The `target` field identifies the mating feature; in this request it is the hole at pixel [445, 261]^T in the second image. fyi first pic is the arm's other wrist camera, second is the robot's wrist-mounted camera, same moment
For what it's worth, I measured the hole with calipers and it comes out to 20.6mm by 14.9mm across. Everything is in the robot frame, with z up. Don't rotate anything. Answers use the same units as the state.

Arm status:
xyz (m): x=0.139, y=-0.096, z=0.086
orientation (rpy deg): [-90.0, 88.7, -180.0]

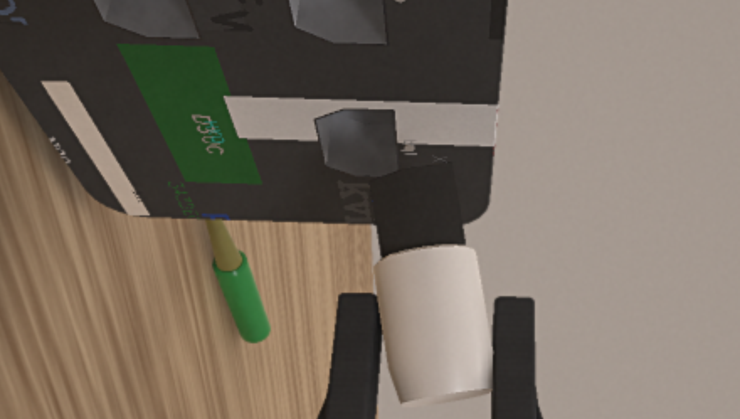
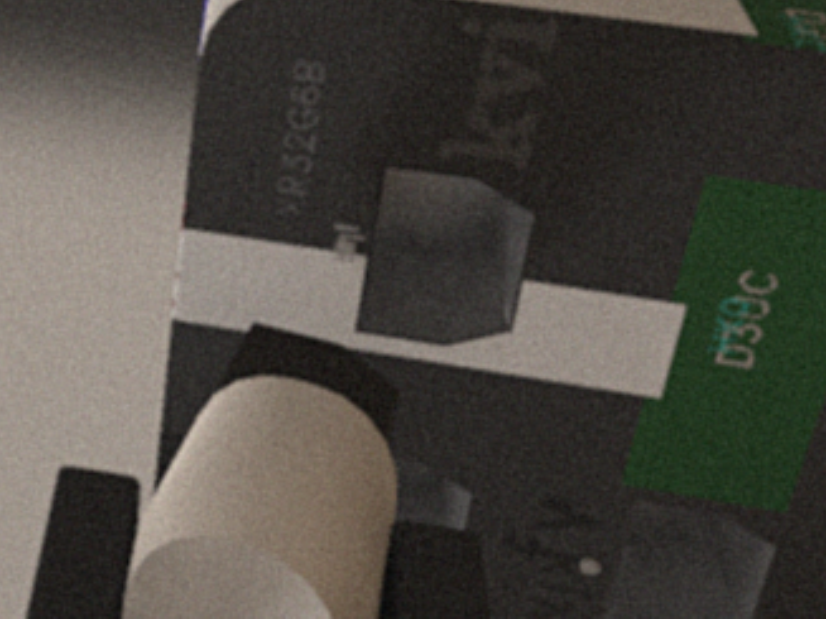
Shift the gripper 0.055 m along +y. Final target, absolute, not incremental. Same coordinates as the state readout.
x=0.139, y=-0.041, z=0.086
